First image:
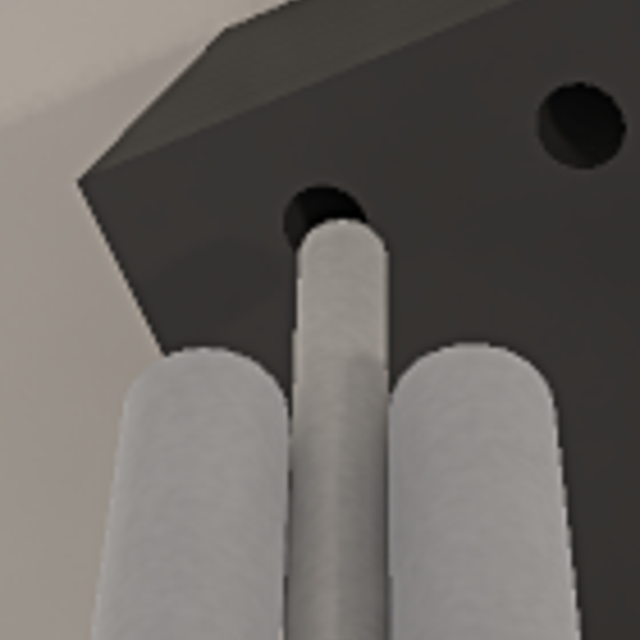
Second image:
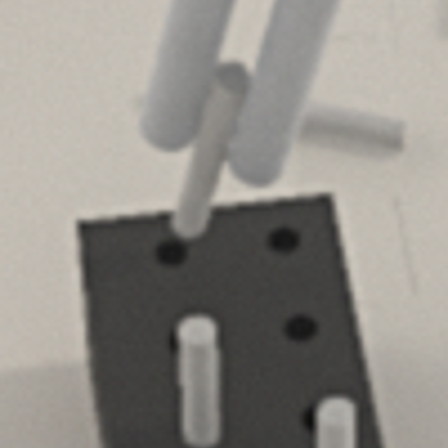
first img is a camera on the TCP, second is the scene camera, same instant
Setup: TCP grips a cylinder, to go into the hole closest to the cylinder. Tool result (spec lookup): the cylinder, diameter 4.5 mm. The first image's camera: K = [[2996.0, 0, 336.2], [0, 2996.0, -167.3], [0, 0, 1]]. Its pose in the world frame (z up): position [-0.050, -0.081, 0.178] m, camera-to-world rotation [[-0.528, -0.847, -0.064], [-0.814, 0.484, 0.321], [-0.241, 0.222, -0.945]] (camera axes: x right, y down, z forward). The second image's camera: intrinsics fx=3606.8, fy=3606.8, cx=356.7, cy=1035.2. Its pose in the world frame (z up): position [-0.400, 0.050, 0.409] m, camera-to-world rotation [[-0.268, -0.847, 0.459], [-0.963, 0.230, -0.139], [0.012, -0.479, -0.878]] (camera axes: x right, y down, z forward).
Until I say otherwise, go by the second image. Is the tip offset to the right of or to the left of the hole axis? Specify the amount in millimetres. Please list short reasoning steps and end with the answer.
Tip at (188, 222), hole at (171, 253)
Gap along the axis ≈ 6.3 mm
Pushed straight in, it lands at (190, 253)
Its miss has a component of 19.0 px right
Scale that way ≈ 7.37 px/mm
Offset = 19.0 / 7.37 = 2.6 mm
=> right, 2.6 mm
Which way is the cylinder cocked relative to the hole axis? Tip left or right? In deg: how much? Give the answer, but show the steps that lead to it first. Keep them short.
Tip at (188, 222)
30 mm back along its center line: (224, 101)
If it were straight, that would be at (181, 62)
The difference has a component of 40.4 px right
At about 7.9 px/mm, that's 40.4 / 7.9 = 5.1 mm
Its back end leans asin(5.1 / 30) = 10° that way, so its tip points left
=> left, 10 degrees
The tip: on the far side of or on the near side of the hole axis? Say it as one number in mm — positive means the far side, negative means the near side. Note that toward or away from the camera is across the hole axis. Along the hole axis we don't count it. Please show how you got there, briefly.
The second image: tip at (188, 222), hole at (171, 253)
The first image: tip at (342, 258), hole at (325, 226)
Let g be the gap along the axis, d the offset away from the second image's camera, and s the offset to the right in the second image
s ≈ 2.6 mm
In the second image it looks 3.9 mm out along the axis: 0.65 g + 0.76 d = 3.9
In the first image it looks 0.8 mm out along the axis: 0.42 g - 0.54 d - 0.73 s = 0.8
Solving: g = 6.2 mm, d = -0.2 mm
=> -0.2
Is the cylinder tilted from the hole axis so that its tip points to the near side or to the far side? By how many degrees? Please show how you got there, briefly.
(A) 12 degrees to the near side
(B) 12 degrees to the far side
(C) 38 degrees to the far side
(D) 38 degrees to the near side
Tip at (188, 222)
30 mm back along its center line: (224, 101)
If it were straight, that would be at (181, 62)
The difference has a component of 35.4 px to the near side
At about 5.93 px/mm, that's 35.4 / 5.93 = 6.0 mm
Its back end leans asin(6.0 / 30) = 12° that way, so its tip points to the far side
=> B
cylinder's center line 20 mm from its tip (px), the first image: (339, 469)
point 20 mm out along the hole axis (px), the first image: (223, 371)
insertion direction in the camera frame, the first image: [0.24, -0.22, 0.94]
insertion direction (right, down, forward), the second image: [-0.01, 0.48, 0.88]
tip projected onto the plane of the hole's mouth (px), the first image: (370, 217)
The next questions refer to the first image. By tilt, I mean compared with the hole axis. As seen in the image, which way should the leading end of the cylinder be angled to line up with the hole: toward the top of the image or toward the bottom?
bottom
